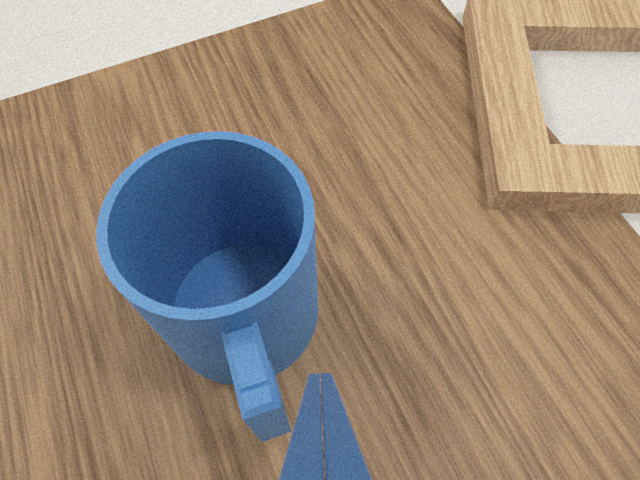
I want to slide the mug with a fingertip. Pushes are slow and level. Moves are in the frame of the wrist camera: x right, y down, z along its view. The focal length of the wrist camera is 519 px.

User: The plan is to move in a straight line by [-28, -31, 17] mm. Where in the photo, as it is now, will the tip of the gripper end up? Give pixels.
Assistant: [238, 276]

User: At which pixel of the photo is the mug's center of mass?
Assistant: [234, 290]

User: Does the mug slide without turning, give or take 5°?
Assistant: Yes

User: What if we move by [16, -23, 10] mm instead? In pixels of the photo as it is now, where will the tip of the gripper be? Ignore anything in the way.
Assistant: [368, 302]

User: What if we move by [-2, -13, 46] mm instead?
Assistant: [316, 315]
